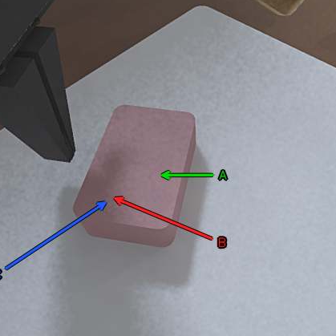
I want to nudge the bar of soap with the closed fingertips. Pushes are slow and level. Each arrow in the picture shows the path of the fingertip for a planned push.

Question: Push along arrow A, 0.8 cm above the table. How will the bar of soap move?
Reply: It slides along with almost no turn.
